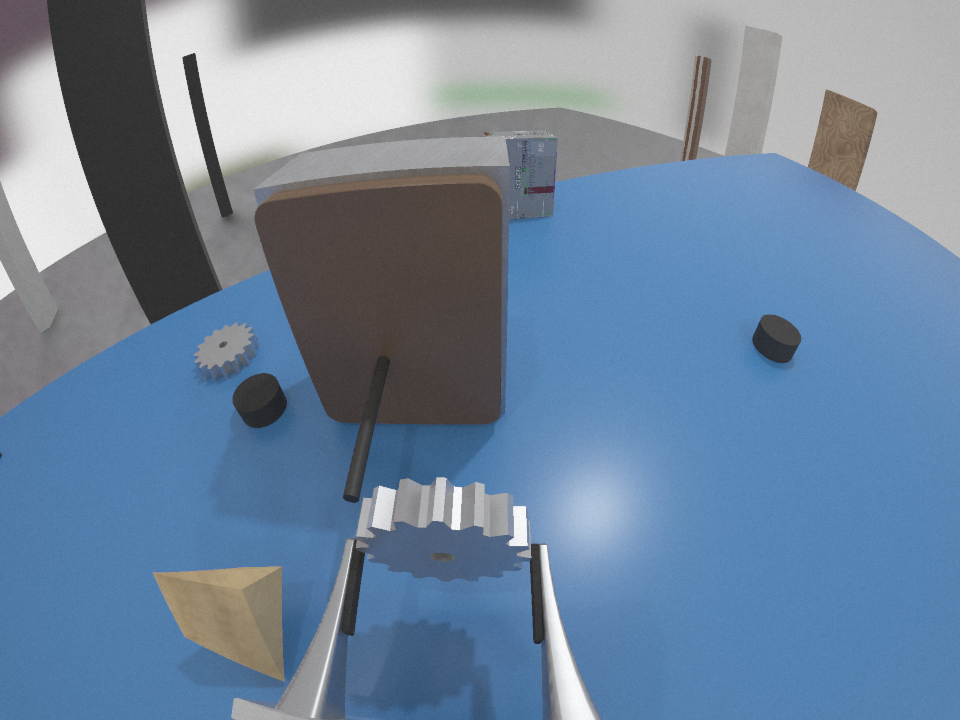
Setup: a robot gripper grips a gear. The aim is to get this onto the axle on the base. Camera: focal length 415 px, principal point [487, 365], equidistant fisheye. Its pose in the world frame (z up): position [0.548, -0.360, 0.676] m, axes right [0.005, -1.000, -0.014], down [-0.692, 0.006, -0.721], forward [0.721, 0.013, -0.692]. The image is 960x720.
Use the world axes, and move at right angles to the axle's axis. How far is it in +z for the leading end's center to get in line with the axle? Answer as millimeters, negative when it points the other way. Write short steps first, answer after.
Move right ≈ -28.2 mm, along [0.00, -0.97, -0.26]
Move away from the camera ≈ 18.5 mm, along [0.00, 0.26, -0.97]
z: -28.2 × -0.26 + 18.5 × -0.97 = -10.6 mm
Answer: -10.6
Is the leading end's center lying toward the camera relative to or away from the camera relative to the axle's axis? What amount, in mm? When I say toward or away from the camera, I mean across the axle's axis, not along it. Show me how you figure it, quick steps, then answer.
Leading end at [445, 519], axle at [350, 498]
Gap along the axis ≈ 10.6 mm
Pushed straight on, it lands at [447, 486]
Its miss has a component of 28.0 px toward the camera
Scale that way ≈ 1.51 px/mm
Offset = 28.0 / 1.51 = 18.5 mm
Answer: Toward, 18.5 mm
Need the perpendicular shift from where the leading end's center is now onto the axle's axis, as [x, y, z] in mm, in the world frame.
[0.0, 32.0, -10.6]
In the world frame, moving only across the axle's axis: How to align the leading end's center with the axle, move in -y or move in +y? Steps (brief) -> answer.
Move right ≈ -28.2 mm, along [0.00, -0.97, -0.26]
Move away from the camera ≈ 18.5 mm, along [0.00, 0.26, -0.97]
y: -28.2 × -0.97 + 18.5 × 0.26 = 32.2 mm
Answer: +y
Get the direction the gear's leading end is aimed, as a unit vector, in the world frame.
[1.00, -0.01, 0.00]
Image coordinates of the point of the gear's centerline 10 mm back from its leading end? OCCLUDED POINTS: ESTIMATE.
[442, 553]
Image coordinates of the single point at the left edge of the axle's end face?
[342, 497]
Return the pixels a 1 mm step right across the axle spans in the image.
3.1
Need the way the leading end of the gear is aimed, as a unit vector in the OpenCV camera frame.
[0.01, -0.69, 0.72]
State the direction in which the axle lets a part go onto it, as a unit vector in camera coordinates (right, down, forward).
[0.01, -0.69, 0.72]
